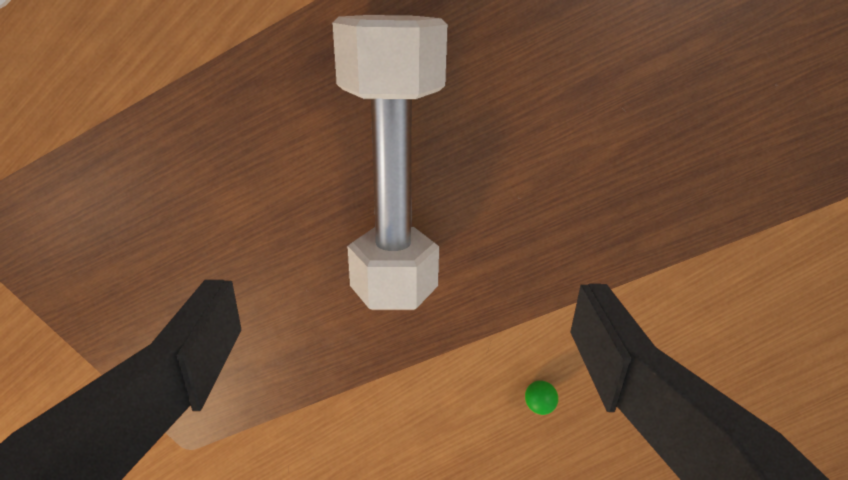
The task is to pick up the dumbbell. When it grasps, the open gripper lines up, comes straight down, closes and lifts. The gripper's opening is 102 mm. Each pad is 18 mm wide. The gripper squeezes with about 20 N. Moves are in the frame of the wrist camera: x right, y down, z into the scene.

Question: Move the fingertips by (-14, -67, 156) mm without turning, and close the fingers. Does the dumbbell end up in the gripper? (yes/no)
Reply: yes
